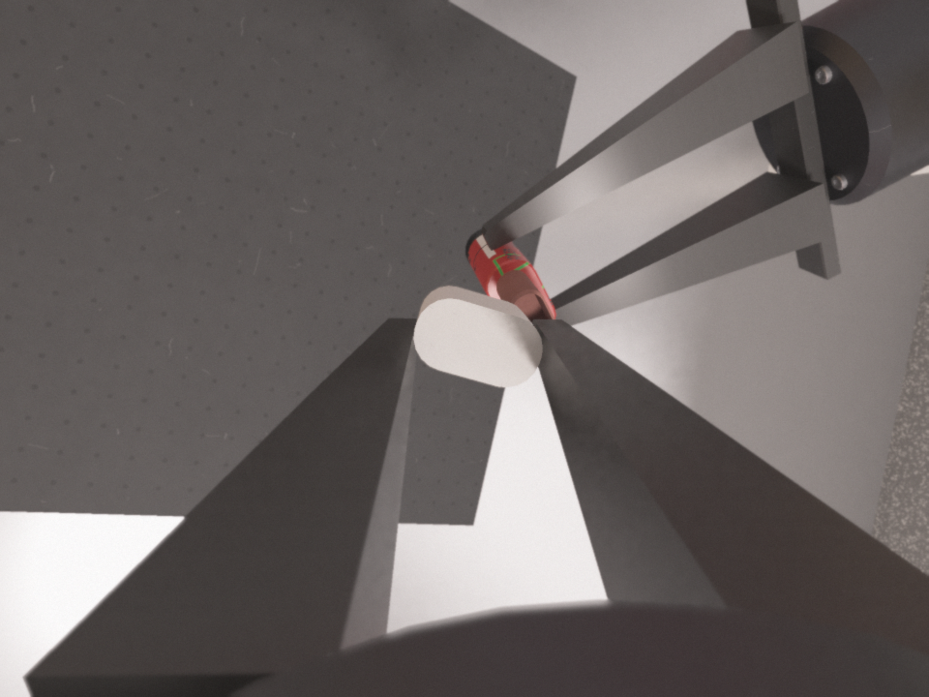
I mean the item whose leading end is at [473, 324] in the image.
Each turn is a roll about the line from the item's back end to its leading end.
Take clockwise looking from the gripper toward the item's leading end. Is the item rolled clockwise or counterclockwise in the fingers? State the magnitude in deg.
16 degrees clockwise
